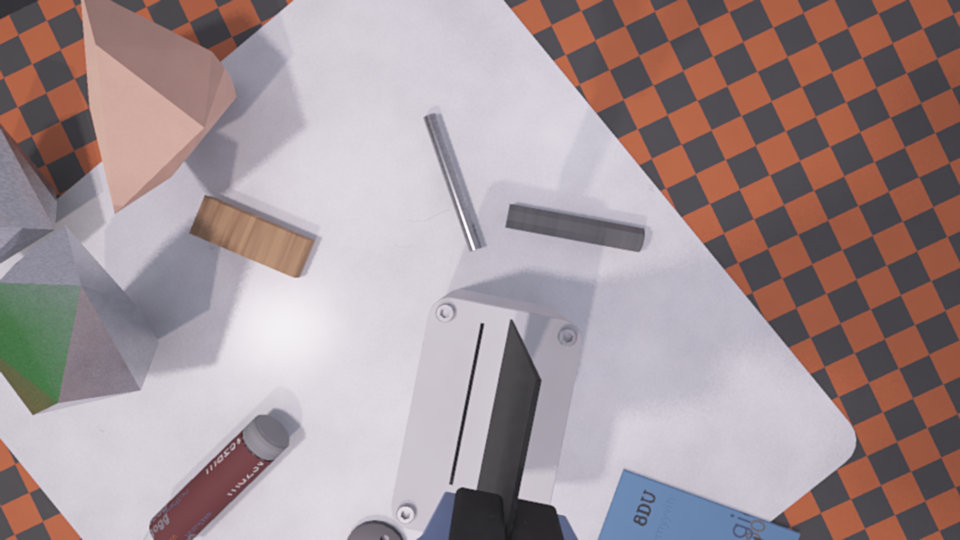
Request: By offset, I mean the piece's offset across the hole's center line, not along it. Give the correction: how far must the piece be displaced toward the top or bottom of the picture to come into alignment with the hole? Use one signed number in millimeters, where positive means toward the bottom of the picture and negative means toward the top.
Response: +2.7 mm

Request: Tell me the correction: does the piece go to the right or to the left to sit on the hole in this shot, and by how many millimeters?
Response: To the left, 9.0 millimeters

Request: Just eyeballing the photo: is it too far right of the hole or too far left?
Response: It's too far right.
